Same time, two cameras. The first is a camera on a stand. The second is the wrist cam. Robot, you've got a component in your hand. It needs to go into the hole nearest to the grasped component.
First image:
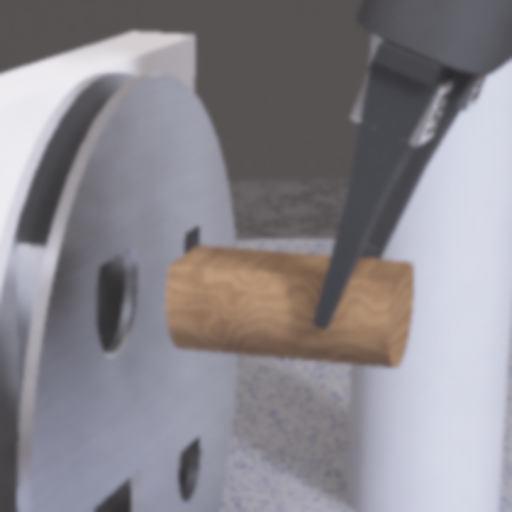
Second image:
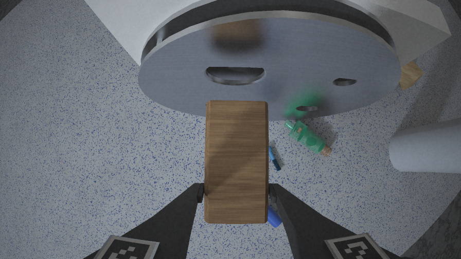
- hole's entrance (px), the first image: (117, 293)
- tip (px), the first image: (184, 288)
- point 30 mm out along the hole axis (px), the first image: (215, 301)
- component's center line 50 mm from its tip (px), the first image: (351, 302)
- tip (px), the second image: (237, 105)
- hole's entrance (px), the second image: (235, 74)
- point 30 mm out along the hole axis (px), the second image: (235, 123)
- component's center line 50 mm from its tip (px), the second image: (236, 194)
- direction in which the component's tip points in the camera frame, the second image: [0.01, -0.99, 0.15]
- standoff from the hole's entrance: 20.3 mm
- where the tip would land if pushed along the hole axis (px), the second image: (237, 73)
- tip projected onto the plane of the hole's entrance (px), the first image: (118, 283)

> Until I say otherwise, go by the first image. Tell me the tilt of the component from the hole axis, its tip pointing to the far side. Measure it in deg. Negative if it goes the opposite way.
0
